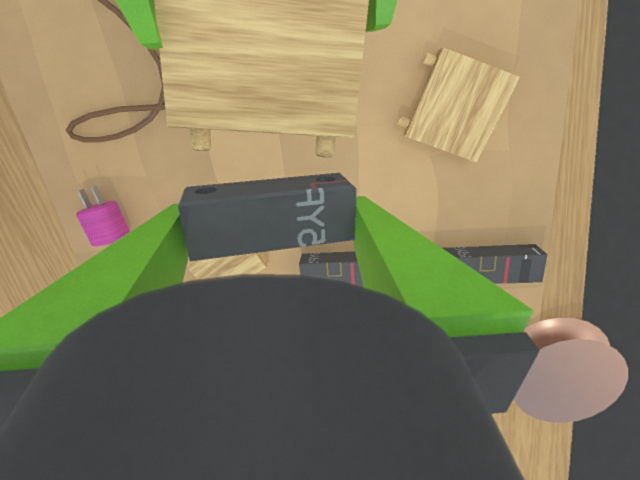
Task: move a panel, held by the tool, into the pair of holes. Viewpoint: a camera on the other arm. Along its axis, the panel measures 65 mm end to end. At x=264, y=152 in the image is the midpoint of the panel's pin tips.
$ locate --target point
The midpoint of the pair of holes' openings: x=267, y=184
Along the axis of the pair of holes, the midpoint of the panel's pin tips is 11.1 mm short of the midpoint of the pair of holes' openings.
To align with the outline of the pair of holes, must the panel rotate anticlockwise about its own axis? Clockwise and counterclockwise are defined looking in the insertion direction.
yes

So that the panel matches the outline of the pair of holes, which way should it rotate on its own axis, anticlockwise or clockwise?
anticlockwise

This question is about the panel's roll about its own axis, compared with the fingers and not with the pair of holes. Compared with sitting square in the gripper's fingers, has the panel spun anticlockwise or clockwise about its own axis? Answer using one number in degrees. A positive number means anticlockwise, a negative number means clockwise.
-7.4

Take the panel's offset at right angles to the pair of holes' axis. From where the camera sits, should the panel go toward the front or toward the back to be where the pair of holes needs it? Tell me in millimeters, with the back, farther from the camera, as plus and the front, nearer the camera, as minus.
-3.0 mm

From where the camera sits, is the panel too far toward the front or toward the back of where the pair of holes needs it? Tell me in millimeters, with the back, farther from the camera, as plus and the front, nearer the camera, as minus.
+3.0 mm

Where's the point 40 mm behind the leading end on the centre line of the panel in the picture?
x=264, y=24

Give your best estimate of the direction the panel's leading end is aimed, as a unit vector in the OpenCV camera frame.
[-0.07, 0.90, 0.42]

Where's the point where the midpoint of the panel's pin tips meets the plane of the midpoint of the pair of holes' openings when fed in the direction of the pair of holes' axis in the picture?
x=267, y=182
